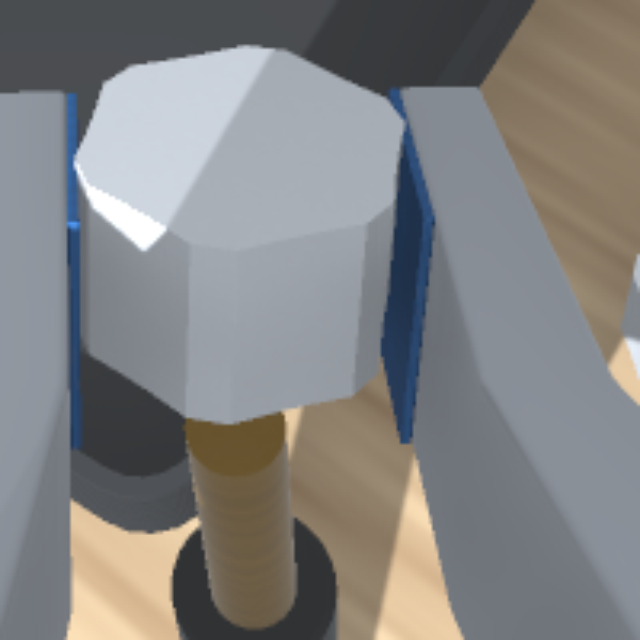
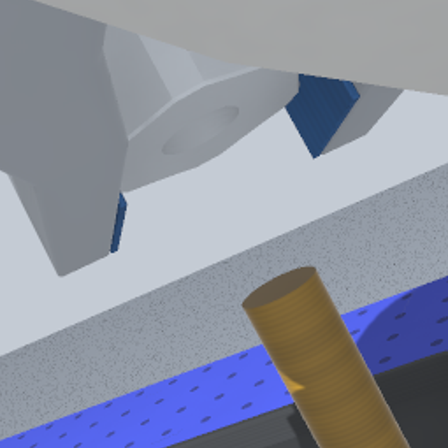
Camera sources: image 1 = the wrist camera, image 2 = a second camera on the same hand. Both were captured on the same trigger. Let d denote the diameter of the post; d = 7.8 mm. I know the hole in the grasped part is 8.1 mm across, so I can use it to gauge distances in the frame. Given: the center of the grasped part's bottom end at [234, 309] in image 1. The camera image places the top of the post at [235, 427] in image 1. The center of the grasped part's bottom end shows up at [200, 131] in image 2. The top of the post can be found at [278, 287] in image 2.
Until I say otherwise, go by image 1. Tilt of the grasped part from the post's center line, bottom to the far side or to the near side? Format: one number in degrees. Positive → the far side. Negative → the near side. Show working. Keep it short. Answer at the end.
Bottom at [234, 309]
10 mm back along its center line: [239, 196]
If it were straight, that would be at [227, 238]
The difference has a component of 46.1 px to the far side
At about 13.13 px/mm, that's 46.1 / 13.13 = 3.5 mm
Its back end leans asin(3.5 / 10) = 20° that way, so its bottom points to the near side
Answer: -20
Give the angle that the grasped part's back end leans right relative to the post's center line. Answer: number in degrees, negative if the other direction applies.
7
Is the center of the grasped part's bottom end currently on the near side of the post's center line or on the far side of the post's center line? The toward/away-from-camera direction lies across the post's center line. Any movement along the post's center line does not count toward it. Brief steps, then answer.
Image 1: bottom at [234, 309], post at [235, 427]
Image 2: bottom at [200, 131], post at [278, 287]
Let g be the gap along the axis, d the offset away from image 1's camera, and s the offset to the right in image 1
s ≈ 0.9 mm
In image 1 it looks 7.9 mm out along the axis: 0.41 g + 0.91 d - 0.01 s = 7.9
In image 2 it looks 16.4 mm out along the axis: 0.97 g + 0.24 d + 0.08 s = 16.4
Solving: g = 16.5 mm, d = 1.2 mm
Answer: Far side
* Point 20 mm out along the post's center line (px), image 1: [220, 303]
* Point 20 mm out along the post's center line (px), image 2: [179, 102]
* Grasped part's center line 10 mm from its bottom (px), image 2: [152, 42]
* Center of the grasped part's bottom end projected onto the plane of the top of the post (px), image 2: [281, 281]
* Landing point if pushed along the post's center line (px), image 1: [245, 411]
